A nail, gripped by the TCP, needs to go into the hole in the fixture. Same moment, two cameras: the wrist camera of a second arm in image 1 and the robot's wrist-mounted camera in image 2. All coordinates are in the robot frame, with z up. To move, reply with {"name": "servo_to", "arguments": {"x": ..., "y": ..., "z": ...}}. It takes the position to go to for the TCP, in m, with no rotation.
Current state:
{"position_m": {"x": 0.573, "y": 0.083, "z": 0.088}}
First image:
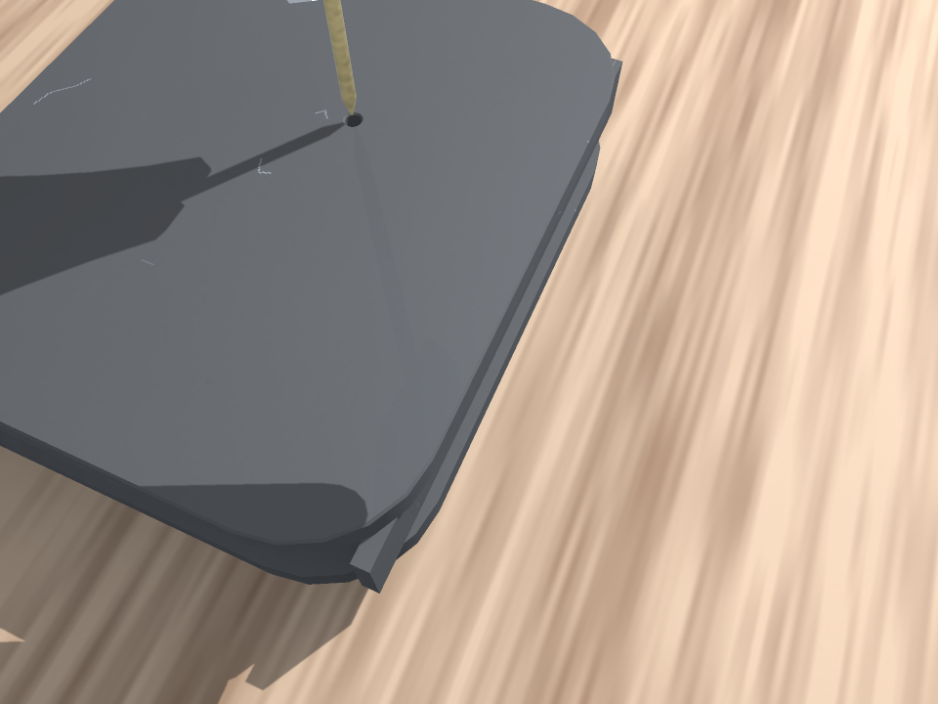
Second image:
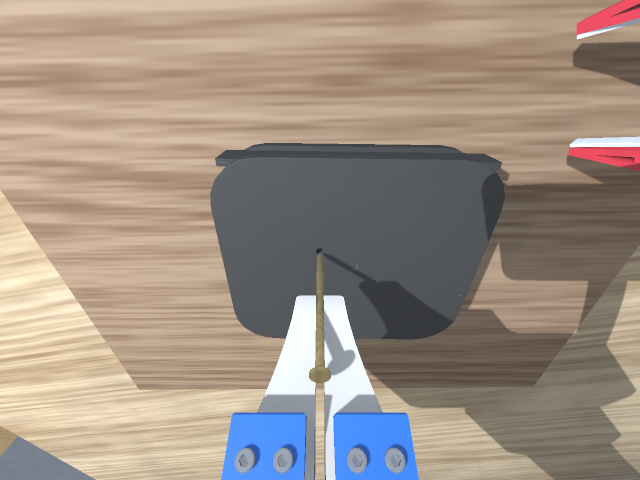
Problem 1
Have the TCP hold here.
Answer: {"name": "servo_to", "arguments": {"x": 0.573, "y": 0.083, "z": 0.088}}
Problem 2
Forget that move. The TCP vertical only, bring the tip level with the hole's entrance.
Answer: {"name": "servo_to", "arguments": {"x": 0.573, "y": 0.083, "z": 0.087}}
